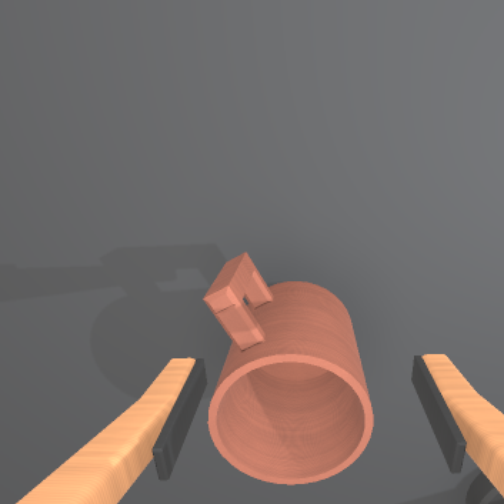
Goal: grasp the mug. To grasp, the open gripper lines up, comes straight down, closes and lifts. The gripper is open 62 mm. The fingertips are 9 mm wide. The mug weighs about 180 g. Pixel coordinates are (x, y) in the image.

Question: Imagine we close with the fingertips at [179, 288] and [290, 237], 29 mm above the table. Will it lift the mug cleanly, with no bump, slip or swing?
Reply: Yes
